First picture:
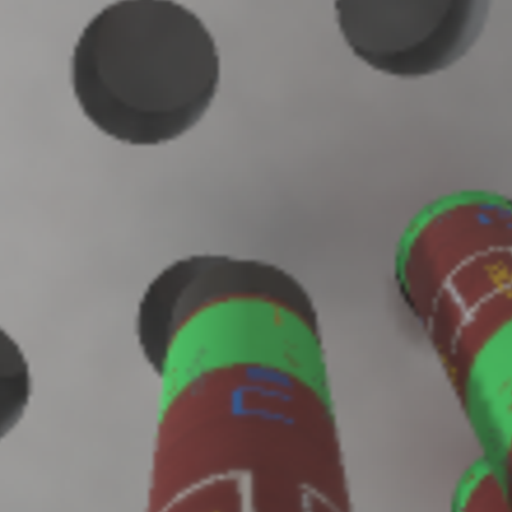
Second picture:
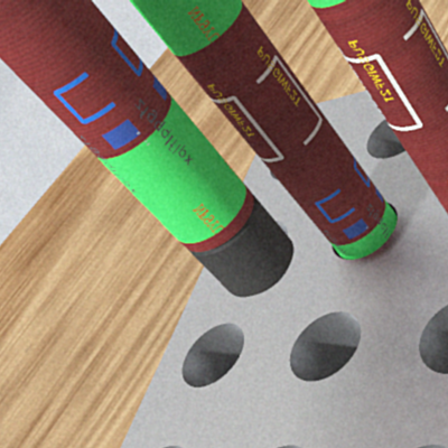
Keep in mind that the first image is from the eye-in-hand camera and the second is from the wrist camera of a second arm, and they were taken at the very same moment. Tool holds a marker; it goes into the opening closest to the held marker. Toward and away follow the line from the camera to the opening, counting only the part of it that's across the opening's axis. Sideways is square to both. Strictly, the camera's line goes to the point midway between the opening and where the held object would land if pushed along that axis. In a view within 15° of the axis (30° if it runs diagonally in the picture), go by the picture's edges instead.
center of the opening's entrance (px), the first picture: (208, 324)
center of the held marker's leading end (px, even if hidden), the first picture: (243, 328)
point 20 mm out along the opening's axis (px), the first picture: (206, 371)
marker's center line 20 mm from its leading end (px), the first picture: (245, 391)
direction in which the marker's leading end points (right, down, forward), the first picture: [0.13, -0.28, 0.95]
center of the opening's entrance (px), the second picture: (324, 345)
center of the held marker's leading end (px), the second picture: (262, 267)
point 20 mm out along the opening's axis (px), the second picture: (263, 281)
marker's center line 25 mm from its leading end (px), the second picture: (174, 170)
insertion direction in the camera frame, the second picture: [0.47, 0.58, 0.66]
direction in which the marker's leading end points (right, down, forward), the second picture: [0.44, 0.58, 0.69]
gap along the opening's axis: 18.7 mm
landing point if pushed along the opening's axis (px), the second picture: (318, 327)
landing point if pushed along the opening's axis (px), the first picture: (242, 288)
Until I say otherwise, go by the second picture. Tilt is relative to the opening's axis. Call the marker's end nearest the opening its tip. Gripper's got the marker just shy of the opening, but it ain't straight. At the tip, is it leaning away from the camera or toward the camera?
Away
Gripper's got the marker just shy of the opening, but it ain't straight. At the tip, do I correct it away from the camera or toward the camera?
Toward
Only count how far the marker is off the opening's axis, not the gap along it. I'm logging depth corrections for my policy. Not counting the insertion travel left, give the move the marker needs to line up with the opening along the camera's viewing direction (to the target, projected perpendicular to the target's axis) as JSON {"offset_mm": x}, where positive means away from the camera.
{"offset_mm": -5.1}
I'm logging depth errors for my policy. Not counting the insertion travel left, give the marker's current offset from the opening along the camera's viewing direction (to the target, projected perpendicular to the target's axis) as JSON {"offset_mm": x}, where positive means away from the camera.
{"offset_mm": 5.1}
